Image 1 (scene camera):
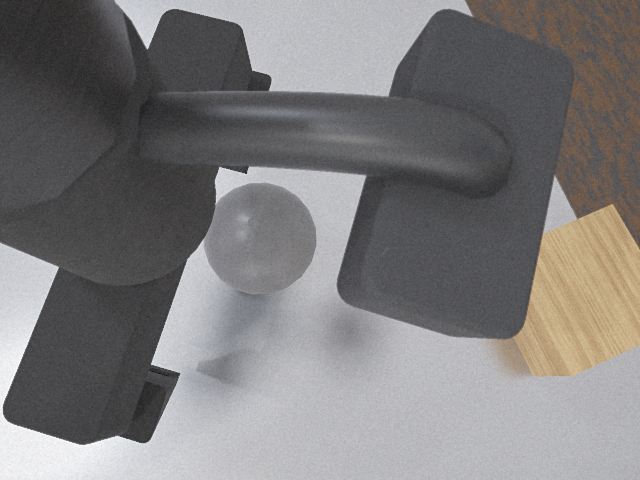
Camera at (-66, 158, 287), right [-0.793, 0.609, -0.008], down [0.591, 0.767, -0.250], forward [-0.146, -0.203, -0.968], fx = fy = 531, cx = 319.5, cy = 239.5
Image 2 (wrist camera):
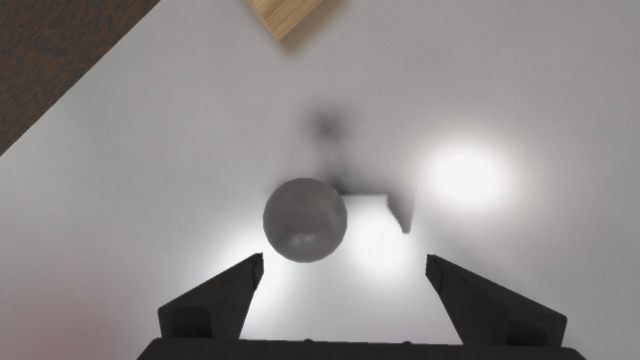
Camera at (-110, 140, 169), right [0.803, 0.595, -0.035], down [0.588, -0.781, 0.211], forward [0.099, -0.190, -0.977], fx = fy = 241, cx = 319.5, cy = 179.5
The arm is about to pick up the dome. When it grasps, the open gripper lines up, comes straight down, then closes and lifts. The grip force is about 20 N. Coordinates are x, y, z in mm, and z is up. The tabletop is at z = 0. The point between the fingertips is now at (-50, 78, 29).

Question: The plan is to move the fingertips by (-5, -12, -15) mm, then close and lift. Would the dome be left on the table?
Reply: Yes
